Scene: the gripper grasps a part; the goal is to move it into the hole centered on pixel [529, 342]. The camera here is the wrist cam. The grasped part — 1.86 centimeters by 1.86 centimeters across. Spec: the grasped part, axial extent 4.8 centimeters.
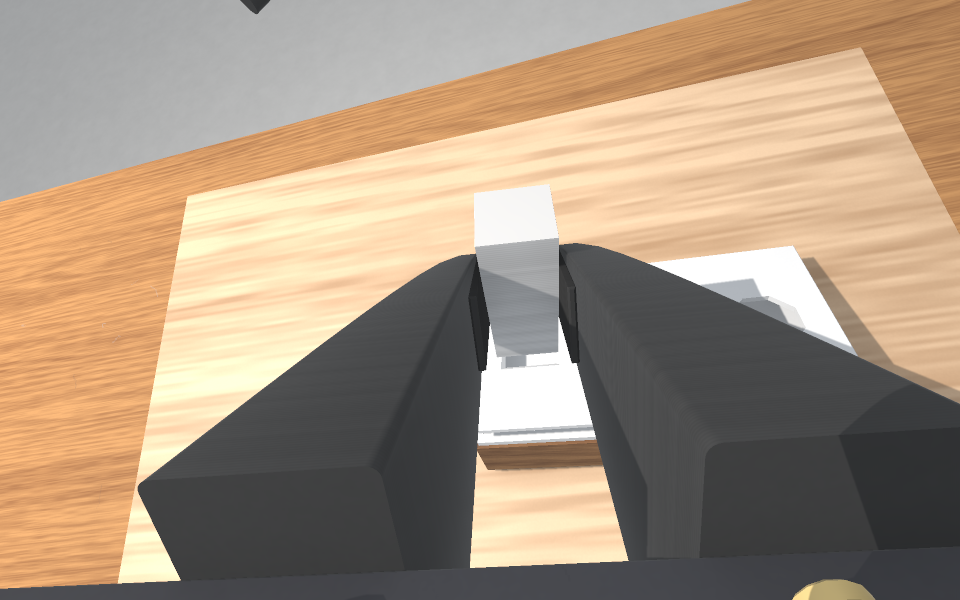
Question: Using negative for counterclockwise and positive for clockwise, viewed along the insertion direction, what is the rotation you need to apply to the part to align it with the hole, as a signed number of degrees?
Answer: +3°
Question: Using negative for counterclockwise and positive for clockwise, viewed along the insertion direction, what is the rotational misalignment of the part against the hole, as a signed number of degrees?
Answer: -3°
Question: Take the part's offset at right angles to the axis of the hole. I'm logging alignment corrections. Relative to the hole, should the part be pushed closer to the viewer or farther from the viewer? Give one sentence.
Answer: It should be pushed farther from the viewer.
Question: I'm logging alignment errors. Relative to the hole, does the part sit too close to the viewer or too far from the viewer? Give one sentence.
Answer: It sits too close to the viewer.
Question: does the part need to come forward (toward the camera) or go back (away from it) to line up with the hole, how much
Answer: back, 17.6 mm
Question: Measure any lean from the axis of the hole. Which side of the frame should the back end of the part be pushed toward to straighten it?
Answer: Left
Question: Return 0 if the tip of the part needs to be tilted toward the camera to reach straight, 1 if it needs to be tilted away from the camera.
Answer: 0
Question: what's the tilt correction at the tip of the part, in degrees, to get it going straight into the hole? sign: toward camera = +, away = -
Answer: +3°
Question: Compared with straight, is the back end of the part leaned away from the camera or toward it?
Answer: Toward the camera
